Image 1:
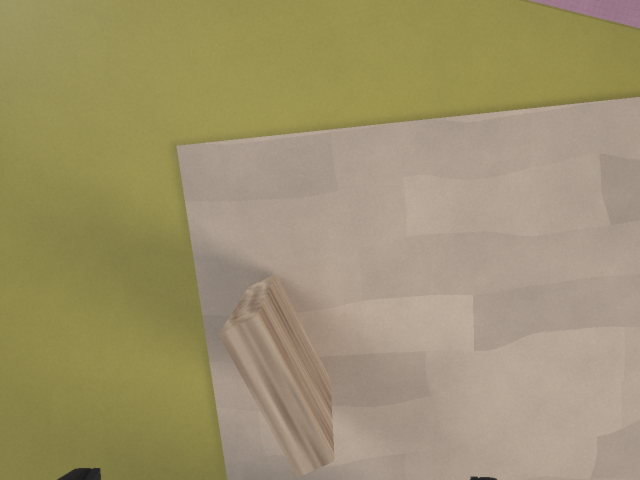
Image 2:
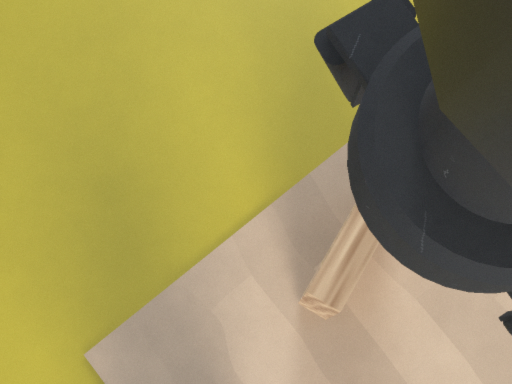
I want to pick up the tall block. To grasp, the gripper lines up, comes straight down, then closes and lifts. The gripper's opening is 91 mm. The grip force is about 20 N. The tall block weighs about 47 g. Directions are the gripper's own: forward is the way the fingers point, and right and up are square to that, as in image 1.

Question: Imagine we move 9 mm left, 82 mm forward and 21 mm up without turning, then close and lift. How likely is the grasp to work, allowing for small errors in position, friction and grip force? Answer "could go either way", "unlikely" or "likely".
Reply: could go either way

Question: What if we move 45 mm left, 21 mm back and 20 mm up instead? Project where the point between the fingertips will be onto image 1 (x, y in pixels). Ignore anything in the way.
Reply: (43, 459)
